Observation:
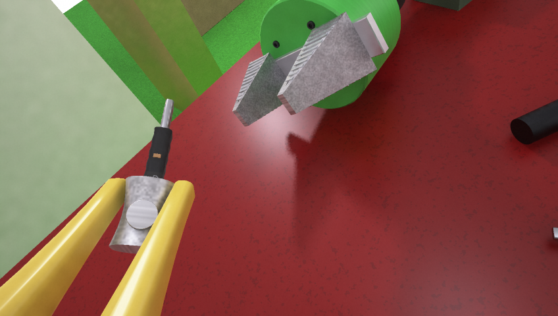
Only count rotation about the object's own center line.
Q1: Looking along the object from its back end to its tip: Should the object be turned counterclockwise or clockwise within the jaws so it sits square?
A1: counterclockwise

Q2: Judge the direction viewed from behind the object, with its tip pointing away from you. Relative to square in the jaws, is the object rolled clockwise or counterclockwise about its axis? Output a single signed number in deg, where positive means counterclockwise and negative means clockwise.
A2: -17

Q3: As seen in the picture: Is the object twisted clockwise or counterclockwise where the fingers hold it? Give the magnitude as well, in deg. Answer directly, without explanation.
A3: clockwise, 17 deg
